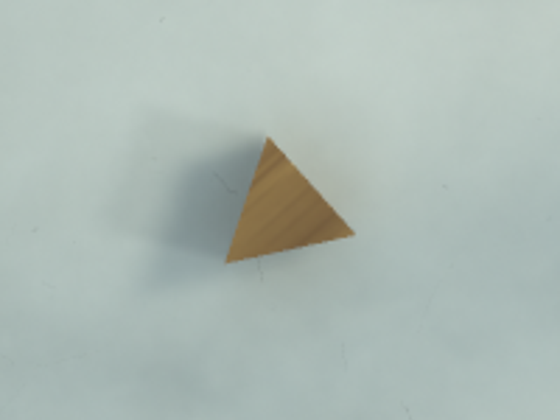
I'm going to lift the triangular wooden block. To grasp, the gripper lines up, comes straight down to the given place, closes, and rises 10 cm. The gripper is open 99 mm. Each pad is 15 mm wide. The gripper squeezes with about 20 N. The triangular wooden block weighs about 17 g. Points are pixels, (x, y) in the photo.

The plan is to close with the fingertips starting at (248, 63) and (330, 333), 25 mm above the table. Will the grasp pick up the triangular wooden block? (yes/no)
yes
